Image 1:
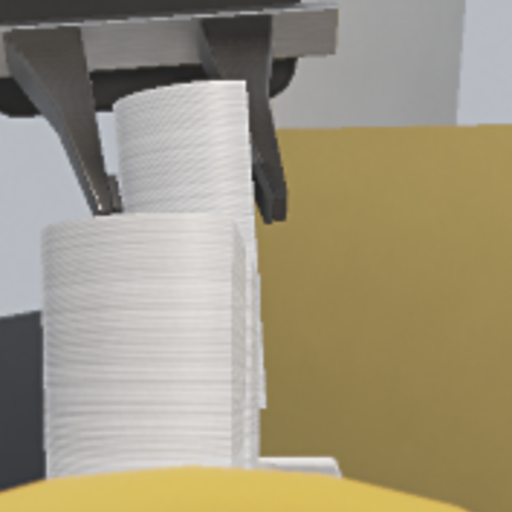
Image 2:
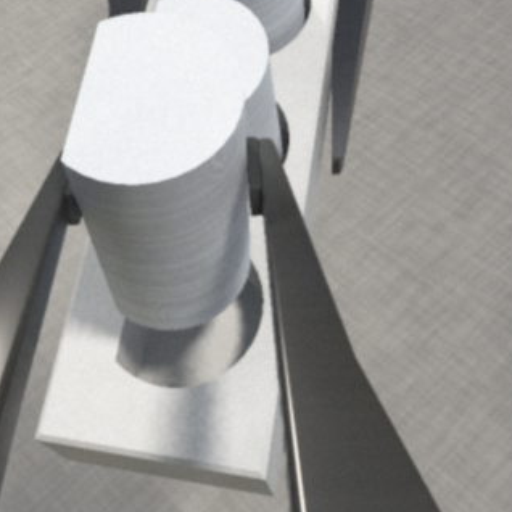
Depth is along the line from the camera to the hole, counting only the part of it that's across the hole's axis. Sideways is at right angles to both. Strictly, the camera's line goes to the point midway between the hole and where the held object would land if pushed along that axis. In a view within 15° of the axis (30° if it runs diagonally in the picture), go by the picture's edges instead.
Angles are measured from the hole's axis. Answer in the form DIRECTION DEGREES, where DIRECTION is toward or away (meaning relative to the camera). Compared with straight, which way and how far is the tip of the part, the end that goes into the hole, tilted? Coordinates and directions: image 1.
away 4.4
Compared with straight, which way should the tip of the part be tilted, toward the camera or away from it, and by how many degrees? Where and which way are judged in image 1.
Toward the camera, 4.4°
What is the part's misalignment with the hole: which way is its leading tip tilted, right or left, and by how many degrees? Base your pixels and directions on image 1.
Right, 4.3 degrees
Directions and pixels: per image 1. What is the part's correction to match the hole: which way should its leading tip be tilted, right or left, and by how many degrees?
Left, 4.3 degrees
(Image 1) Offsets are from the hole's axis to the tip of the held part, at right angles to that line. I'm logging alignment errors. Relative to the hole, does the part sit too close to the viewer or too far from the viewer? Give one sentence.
It sits too close to the viewer.
